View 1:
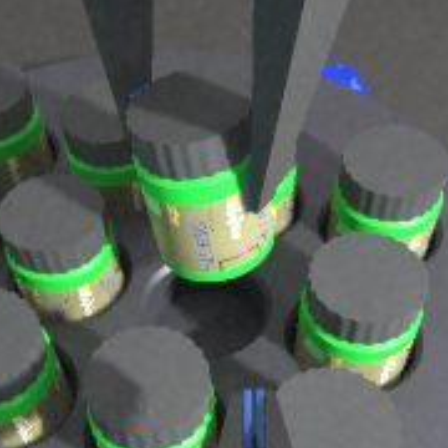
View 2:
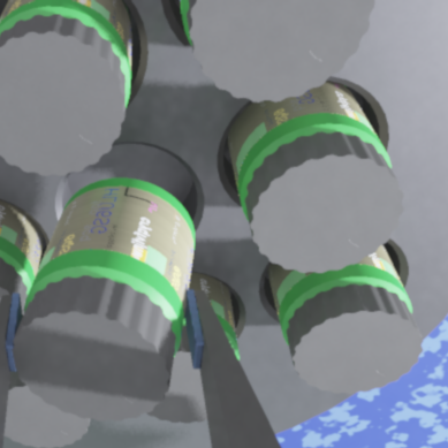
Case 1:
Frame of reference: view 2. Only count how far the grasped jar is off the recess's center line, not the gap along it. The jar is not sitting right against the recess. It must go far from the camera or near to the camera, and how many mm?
Far from the camera, by 8.2 mm.
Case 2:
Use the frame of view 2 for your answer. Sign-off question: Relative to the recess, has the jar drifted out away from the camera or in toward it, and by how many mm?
In toward the camera, 8.2 mm
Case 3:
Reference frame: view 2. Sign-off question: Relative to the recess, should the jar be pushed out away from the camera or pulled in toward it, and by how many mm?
Out away from the camera, 8.2 mm
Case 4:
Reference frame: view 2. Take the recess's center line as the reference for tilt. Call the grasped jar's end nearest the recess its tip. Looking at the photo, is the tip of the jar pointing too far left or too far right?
It's pointing too far right.
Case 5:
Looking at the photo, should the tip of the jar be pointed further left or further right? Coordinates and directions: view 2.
It should be pointed further left.
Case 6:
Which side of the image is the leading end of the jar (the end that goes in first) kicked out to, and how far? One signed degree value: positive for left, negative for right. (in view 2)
-8°
